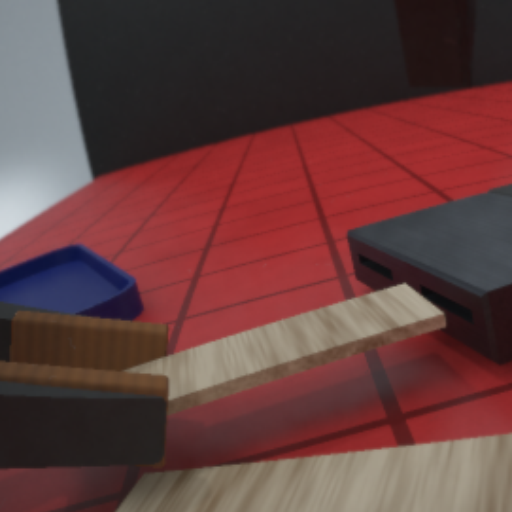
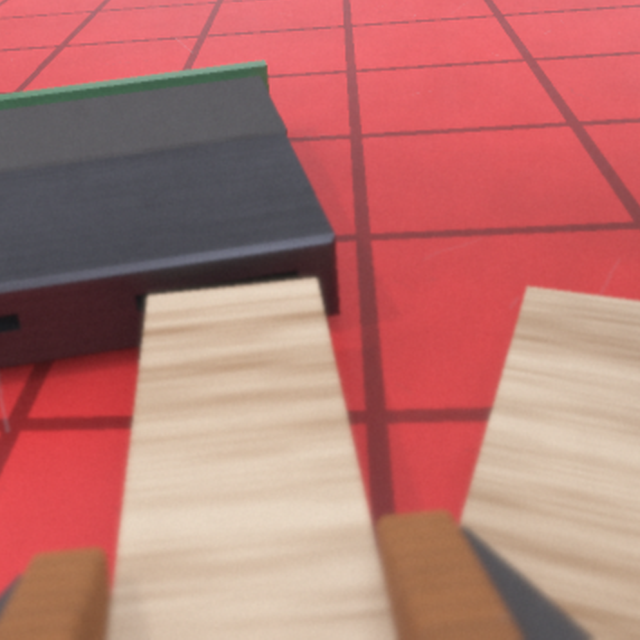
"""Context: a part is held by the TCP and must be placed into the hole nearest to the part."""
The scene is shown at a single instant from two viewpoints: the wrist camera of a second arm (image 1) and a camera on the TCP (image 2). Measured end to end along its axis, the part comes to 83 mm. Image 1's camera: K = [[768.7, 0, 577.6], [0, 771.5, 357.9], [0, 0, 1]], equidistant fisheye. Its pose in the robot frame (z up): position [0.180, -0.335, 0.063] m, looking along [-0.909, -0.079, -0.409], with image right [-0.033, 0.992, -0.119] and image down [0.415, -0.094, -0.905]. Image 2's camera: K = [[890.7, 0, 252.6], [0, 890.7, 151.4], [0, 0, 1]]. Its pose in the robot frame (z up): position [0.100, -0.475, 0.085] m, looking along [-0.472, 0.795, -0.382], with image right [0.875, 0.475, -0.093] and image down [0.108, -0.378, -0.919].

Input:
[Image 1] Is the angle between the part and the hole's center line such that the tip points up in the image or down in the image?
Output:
Down

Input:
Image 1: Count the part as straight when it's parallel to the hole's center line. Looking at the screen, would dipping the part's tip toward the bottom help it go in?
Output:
No

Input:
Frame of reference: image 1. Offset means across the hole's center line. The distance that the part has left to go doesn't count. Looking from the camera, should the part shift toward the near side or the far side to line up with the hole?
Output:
Far side

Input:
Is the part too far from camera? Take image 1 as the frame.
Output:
No

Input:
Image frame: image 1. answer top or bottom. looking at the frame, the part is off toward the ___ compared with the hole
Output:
top

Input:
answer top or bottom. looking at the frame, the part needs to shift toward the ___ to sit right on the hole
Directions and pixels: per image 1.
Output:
bottom

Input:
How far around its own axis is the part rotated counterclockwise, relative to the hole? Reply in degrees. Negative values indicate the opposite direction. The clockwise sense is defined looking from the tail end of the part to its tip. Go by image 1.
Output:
0

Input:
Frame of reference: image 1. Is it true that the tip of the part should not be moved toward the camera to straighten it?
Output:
Yes

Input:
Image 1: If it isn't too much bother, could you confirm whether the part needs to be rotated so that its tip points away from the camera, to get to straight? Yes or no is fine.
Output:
Yes
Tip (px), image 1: (425, 303)
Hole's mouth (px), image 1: (445, 303)
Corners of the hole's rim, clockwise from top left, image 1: (419, 284), (471, 310), (474, 324), (422, 296)
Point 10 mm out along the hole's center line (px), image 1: (402, 317)
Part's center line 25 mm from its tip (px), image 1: (308, 338)
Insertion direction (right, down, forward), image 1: [0.82, -0.32, 0.48]
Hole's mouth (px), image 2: (218, 290)
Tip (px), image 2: (233, 294)
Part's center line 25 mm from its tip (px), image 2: (238, 398)
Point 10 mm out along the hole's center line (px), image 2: (225, 325)
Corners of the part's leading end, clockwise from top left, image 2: (148, 295), (316, 277), (317, 292), (150, 310)
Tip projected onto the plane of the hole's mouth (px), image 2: (229, 277)
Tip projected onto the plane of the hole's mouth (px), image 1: (447, 295)
